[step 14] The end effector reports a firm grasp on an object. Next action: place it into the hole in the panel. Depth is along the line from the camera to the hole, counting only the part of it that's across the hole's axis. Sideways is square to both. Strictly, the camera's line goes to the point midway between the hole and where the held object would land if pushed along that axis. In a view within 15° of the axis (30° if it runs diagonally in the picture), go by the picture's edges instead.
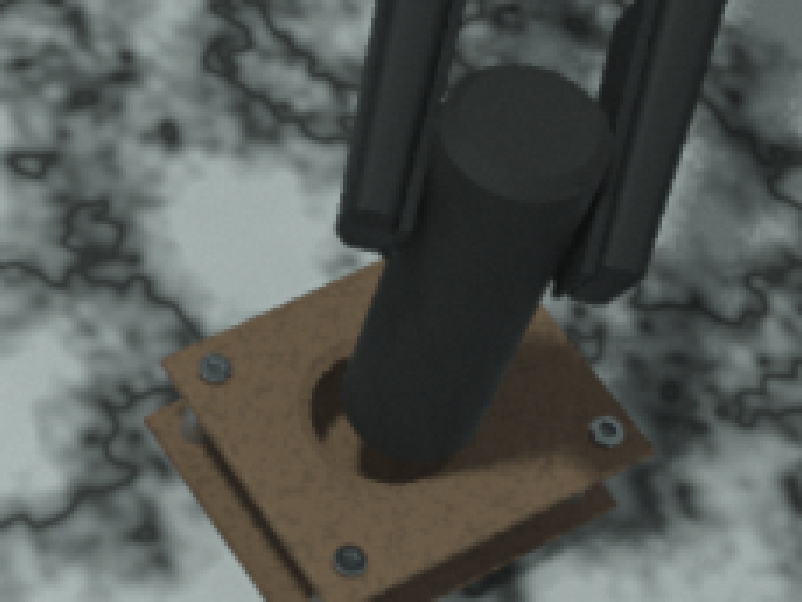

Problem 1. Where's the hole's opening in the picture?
(387, 413)

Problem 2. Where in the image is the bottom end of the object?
(408, 408)

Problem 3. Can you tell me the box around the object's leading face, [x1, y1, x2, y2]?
[352, 360, 465, 457]

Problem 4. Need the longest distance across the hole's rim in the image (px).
157

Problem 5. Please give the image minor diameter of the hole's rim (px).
129

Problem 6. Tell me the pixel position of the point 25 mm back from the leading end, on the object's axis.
(451, 307)

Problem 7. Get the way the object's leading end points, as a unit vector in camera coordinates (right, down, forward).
[-0.05, 0.45, 0.89]

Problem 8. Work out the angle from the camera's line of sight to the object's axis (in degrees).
34

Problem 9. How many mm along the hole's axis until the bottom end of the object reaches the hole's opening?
2.7 mm

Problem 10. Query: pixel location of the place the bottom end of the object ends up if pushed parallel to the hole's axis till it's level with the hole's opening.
(403, 417)

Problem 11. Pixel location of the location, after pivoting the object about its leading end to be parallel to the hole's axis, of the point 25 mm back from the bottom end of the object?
(458, 308)

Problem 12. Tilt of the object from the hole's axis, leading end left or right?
right

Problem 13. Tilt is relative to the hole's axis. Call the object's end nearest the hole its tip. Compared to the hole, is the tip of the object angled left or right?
Right.

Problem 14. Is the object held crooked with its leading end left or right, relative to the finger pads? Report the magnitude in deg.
2° right
